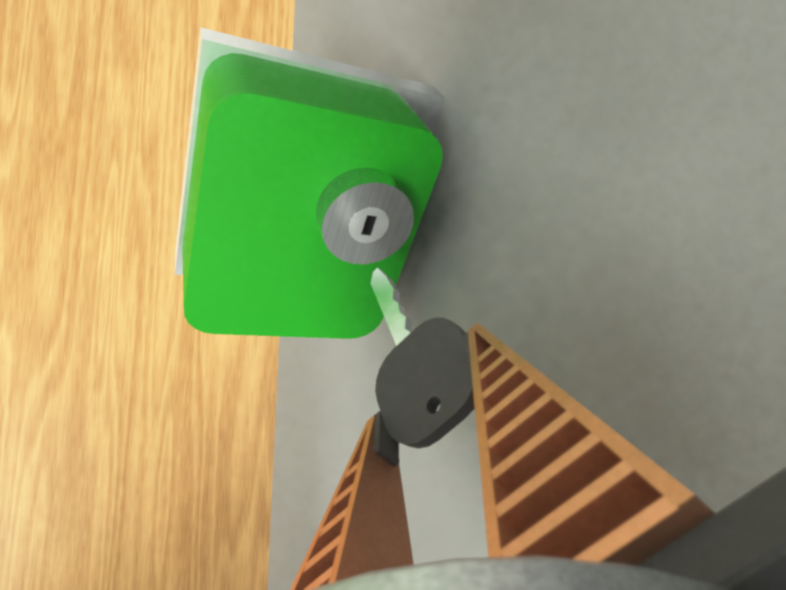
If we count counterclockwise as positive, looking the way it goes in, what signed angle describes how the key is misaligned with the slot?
-27.6°
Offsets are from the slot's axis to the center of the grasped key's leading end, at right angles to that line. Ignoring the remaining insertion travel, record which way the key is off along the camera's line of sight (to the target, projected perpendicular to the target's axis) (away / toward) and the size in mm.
Away, 8.0 mm
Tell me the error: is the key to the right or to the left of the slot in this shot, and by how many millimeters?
To the left, 3.3 millimeters
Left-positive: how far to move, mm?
-3.3 mm
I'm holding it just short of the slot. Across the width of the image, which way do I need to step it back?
To the right.
